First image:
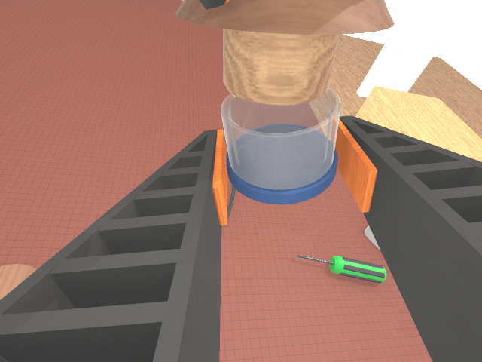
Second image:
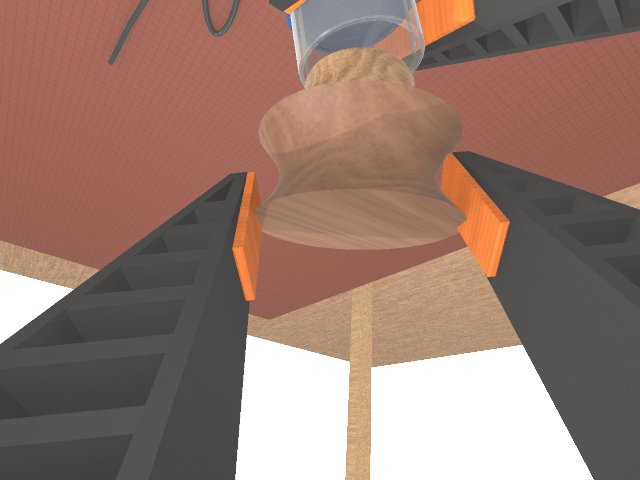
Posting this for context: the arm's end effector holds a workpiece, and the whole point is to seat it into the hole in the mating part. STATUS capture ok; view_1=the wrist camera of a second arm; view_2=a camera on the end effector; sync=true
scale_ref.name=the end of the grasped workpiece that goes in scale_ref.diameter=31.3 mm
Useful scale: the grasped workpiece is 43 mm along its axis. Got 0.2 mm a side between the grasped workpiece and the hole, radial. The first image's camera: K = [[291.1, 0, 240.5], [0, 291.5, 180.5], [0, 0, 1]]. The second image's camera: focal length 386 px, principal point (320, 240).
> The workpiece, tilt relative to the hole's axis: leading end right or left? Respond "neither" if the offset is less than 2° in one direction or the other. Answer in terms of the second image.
right

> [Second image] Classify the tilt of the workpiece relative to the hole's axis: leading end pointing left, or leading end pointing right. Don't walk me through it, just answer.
right

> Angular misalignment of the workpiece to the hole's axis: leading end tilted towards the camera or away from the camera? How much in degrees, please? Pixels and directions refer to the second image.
away, 3°

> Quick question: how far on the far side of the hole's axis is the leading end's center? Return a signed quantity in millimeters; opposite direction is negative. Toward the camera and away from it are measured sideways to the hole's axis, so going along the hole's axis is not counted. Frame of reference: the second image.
2

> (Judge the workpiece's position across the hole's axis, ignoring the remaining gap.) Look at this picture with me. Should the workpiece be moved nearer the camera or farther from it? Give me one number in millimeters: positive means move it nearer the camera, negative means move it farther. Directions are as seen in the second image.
+2 mm

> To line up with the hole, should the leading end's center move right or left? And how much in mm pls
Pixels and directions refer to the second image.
right, 2 mm

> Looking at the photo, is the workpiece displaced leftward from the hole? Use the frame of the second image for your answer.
Yes
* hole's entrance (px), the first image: (279, 101)
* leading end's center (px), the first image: (275, 86)
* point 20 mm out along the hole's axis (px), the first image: (277, 31)
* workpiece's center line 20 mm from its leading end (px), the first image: (282, 10)
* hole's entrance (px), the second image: (361, 66)
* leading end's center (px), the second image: (359, 84)
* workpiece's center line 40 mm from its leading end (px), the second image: (356, 215)
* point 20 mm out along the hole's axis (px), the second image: (373, 128)
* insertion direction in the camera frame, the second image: [-0.14, -0.96, 0.22]
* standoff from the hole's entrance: 4 mm
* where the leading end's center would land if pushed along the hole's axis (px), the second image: (356, 72)
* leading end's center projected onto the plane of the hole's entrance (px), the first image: (275, 98)

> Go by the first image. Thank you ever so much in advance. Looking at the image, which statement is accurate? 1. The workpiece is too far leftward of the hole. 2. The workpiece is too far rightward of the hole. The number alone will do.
1

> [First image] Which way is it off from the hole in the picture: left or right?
Left
